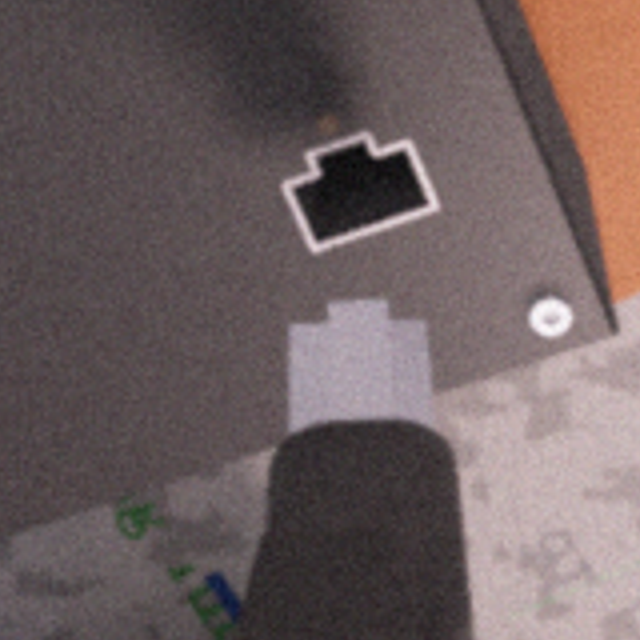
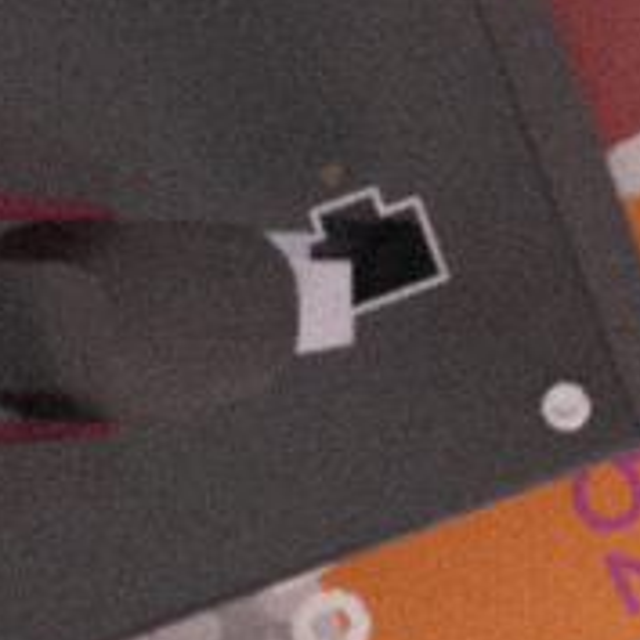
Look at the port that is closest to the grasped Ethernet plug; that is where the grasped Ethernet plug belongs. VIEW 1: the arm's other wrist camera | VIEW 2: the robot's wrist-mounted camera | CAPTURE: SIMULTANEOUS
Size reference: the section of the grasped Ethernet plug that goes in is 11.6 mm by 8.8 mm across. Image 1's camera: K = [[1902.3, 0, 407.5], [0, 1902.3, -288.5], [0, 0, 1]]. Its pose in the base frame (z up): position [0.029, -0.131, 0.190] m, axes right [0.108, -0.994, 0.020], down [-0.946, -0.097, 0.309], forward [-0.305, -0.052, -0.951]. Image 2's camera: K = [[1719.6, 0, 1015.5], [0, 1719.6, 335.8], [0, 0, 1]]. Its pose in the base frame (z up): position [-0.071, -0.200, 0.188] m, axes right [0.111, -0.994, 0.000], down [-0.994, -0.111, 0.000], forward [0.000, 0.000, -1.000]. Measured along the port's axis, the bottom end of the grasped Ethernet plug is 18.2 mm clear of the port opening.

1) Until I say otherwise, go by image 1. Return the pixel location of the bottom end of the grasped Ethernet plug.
(358, 350)
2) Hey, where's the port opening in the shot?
(360, 196)
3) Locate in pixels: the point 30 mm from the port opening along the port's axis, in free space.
(359, 401)
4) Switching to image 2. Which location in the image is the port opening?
(366, 262)
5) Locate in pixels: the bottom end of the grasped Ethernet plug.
(279, 302)
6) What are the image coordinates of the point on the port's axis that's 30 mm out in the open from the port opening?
(213, 245)
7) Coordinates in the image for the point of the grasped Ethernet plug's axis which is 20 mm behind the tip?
(164, 313)
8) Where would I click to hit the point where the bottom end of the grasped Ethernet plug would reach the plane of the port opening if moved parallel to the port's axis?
(364, 306)
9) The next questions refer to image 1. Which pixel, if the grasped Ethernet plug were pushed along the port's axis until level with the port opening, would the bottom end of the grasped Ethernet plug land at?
(359, 232)
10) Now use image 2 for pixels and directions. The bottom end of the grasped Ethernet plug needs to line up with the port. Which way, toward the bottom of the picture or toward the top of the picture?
Up
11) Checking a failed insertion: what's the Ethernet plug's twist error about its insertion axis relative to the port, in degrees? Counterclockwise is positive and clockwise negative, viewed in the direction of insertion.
-21°
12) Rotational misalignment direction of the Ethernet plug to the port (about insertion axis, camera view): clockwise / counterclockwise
clockwise
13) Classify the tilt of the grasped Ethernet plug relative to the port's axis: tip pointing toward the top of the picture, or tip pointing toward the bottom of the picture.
Up
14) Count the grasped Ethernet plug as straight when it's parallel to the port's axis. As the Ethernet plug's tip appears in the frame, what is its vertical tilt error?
Tip tilted up
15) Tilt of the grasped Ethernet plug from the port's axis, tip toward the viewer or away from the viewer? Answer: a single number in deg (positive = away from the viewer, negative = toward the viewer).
2
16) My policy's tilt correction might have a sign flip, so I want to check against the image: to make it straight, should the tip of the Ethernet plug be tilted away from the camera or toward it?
The tip should be tilted toward the camera.
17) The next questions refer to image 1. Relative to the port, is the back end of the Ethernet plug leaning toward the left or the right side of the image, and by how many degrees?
Toward the right side, 2 degrees
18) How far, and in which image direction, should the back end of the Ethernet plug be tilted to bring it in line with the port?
2° to the left
